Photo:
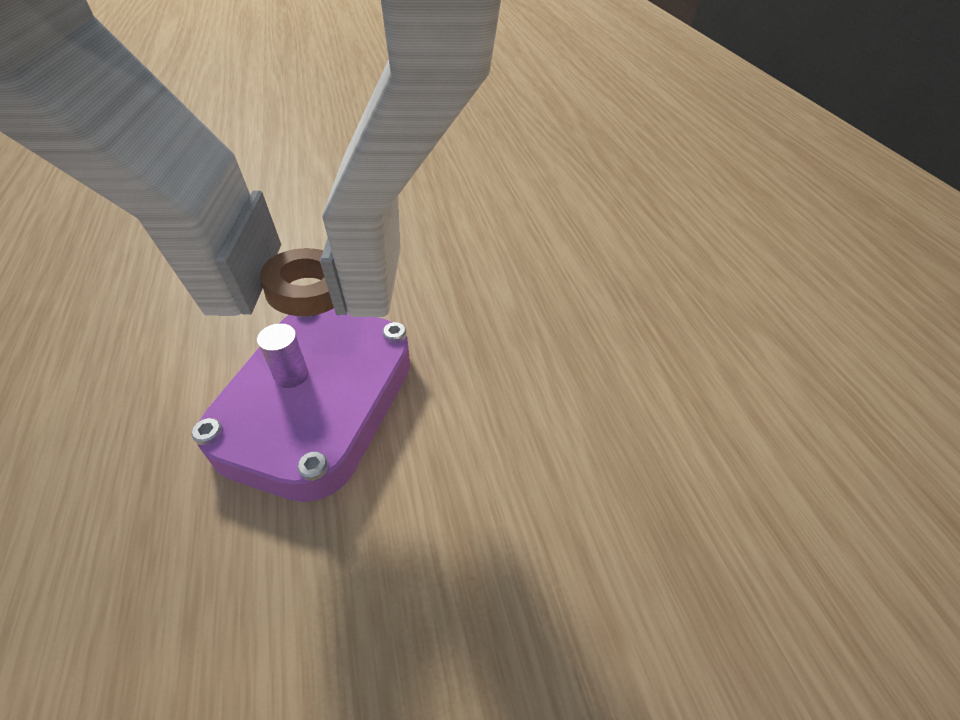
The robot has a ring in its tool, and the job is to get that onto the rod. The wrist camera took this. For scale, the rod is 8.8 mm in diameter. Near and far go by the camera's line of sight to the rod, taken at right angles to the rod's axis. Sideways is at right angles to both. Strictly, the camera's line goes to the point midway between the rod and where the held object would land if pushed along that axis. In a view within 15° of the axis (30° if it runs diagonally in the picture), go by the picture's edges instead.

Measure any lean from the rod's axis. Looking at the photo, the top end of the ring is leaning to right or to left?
right
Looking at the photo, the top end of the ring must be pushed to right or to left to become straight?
left
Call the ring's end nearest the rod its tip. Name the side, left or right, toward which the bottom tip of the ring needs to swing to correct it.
right
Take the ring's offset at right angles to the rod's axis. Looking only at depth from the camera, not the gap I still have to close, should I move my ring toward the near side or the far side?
Toward the far side.
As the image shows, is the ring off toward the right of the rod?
Yes
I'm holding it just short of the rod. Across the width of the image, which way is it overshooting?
To the right.
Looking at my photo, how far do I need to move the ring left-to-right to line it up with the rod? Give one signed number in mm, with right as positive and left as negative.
-9.6 mm
